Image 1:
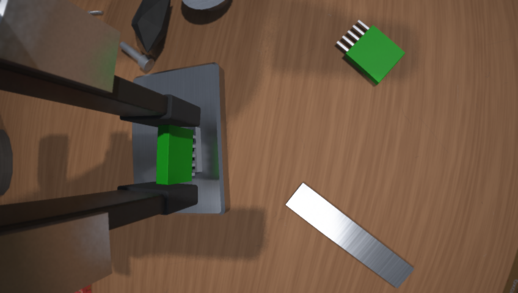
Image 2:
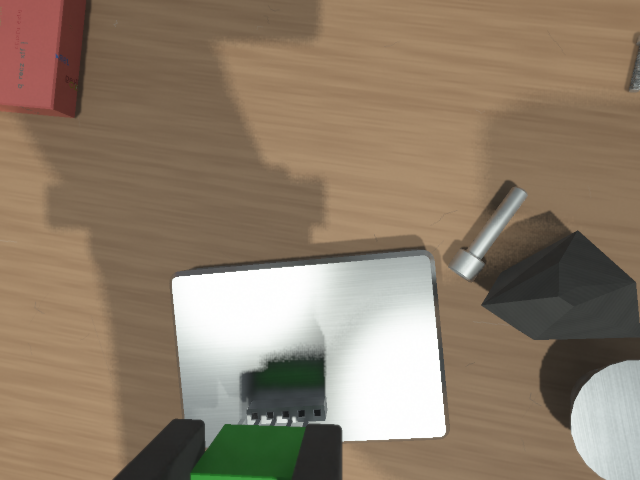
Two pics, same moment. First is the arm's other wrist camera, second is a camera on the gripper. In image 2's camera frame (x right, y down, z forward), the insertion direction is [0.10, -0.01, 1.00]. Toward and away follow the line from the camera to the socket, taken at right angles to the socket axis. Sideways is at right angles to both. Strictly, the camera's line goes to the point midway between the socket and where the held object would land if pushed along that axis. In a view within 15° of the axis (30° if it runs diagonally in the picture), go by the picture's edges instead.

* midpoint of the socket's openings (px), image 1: (192, 149)
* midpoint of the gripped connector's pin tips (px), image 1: (194, 155)
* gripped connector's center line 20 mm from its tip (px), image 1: (177, 155)
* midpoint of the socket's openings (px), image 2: (285, 414)
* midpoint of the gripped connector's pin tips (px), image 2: (274, 422)
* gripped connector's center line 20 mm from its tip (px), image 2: (259, 455)
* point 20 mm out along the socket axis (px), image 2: (272, 447)
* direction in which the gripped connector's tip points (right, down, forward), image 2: [0.10, -0.01, 1.00]
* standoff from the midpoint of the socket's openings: 1 mm
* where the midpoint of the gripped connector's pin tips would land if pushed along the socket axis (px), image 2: (275, 420)
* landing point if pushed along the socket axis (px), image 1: (195, 155)

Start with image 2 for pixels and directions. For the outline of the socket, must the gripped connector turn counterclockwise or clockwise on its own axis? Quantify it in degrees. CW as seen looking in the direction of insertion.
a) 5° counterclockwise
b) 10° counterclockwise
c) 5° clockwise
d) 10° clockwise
a

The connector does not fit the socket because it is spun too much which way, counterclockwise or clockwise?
clockwise

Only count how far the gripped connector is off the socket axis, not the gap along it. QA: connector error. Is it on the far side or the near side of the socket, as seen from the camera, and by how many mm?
Far side, 3 mm

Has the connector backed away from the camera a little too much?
Yes

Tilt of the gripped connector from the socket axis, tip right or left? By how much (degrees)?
0°

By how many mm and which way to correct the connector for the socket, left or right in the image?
2 mm right

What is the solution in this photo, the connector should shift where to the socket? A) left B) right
B
